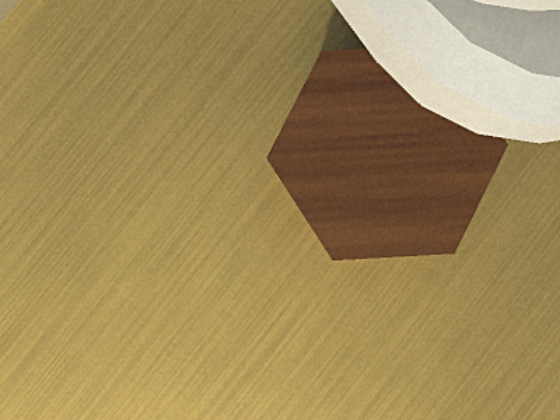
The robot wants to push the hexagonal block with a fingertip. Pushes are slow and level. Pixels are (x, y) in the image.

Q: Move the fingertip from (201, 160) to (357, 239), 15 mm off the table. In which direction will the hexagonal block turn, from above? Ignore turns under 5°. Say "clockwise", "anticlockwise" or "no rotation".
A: anticlockwise
